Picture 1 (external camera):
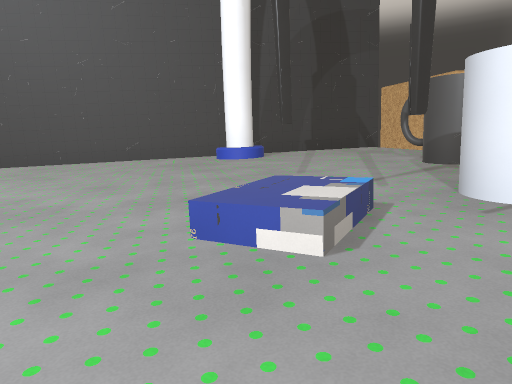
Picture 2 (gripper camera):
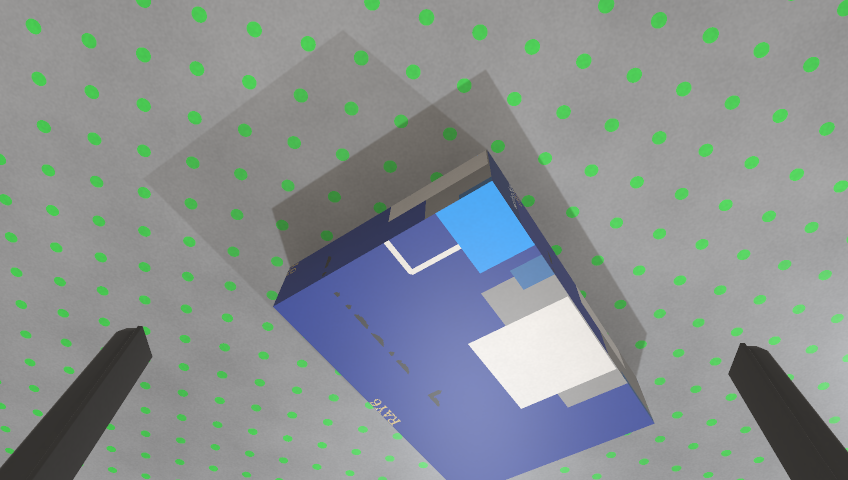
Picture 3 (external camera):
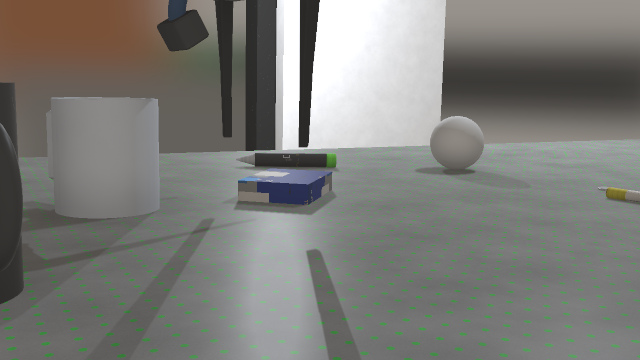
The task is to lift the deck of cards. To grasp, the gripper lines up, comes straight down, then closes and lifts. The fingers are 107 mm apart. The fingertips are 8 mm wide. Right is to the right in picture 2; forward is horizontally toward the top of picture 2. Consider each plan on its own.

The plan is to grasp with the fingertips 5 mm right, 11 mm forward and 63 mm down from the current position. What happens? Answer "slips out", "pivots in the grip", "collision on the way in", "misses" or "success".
collision on the way in

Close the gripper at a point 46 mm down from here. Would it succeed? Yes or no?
No

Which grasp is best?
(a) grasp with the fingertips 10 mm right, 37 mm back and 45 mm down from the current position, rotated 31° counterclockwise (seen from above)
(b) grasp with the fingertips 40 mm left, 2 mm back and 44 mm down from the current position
(a)

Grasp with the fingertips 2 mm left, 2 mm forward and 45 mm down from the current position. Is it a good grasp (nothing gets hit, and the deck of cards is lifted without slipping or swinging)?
No

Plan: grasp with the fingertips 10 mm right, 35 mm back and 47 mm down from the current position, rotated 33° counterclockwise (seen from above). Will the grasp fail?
No

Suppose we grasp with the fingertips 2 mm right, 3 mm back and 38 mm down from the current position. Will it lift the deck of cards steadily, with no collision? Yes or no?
No

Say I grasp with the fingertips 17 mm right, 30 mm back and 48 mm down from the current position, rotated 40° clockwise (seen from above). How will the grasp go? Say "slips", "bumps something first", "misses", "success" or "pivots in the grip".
success

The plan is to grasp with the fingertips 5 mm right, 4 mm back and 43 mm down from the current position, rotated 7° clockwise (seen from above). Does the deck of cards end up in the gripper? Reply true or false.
false

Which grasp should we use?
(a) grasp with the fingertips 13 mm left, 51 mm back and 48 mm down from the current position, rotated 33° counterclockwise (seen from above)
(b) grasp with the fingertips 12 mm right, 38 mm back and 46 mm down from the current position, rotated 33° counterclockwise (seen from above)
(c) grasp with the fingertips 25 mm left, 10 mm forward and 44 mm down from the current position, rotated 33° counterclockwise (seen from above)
(b)

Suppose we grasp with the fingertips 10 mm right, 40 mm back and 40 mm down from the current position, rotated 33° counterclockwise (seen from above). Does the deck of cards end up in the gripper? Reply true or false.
true
